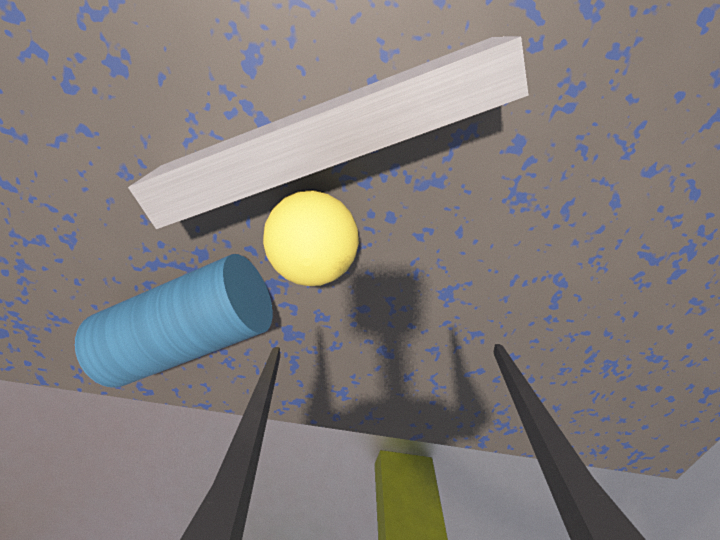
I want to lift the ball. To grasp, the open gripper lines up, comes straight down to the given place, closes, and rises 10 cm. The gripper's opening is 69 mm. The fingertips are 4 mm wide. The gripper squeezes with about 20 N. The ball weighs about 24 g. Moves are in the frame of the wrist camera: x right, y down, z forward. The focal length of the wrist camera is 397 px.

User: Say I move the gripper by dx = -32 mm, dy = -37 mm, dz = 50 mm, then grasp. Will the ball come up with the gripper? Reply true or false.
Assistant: true

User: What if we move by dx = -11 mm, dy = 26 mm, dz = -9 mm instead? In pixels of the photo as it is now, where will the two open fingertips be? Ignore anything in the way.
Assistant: (236, 443) and (466, 439)

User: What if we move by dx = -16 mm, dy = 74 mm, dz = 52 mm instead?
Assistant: (268, 490) and (421, 487)
